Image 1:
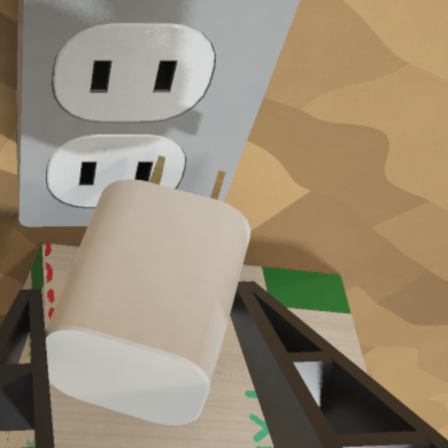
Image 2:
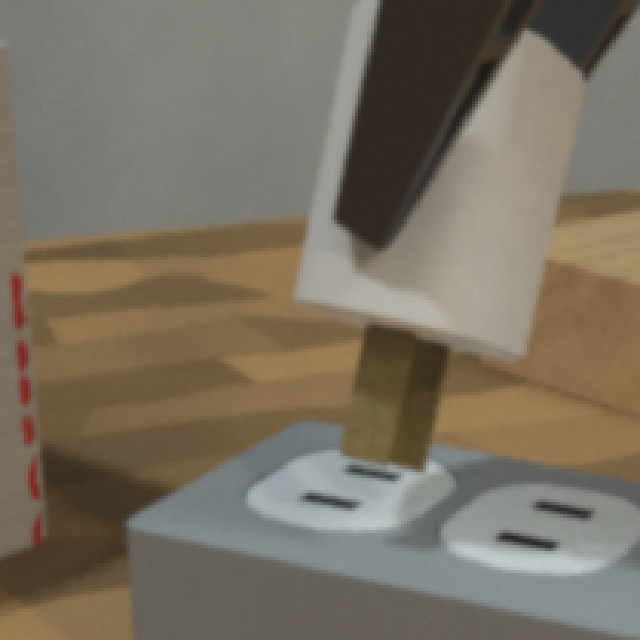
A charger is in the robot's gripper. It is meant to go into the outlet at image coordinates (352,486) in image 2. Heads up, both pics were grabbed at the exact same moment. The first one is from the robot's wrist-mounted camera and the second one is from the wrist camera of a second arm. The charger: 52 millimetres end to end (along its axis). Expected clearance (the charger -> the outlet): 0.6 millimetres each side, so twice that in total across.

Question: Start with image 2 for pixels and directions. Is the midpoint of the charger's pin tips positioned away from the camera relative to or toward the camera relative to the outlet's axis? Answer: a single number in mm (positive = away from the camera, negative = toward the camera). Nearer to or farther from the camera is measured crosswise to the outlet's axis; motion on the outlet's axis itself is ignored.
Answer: -17.2

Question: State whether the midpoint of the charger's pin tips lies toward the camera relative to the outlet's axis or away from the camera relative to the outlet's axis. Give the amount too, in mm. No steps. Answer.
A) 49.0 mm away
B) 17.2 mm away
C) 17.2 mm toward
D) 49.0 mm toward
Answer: C

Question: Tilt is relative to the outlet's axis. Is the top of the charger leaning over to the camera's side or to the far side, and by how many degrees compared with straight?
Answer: To the far side, 19 degrees.

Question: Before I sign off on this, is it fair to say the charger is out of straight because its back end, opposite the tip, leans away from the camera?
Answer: Yes

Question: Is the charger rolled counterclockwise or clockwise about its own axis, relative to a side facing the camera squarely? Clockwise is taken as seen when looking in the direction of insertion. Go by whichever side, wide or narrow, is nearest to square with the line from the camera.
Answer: clockwise

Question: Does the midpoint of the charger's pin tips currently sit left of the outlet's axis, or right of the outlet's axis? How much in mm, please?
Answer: right, 3.9 mm

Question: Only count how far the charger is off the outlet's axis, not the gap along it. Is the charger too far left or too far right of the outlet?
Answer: right

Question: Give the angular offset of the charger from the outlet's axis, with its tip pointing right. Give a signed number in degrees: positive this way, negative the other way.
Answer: -12

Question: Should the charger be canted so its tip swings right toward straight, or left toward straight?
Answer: Right
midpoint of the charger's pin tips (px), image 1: [190, 172]
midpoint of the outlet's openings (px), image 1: [115, 173]
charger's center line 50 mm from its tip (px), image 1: [125, 368]
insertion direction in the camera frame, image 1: [-0.05, -0.87, 0.48]
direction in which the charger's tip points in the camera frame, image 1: [0.32, -0.80, 0.50]
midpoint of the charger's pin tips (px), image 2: [382, 465]
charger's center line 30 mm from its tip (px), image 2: [433, 228]
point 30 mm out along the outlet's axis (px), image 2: [353, 268]
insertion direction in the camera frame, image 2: [-0.04, 0.88, 0.47]
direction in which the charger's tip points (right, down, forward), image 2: [-0.22, 0.96, 0.15]
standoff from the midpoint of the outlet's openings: 9.5 mm
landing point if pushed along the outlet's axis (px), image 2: [381, 534]
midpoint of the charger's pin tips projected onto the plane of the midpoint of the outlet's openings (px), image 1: [184, 138]

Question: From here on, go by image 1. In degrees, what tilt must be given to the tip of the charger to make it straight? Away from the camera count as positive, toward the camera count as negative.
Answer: -8°

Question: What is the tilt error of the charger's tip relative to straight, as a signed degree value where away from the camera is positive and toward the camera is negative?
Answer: +8°

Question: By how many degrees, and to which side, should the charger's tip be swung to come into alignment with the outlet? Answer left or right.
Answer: 20 degrees, left
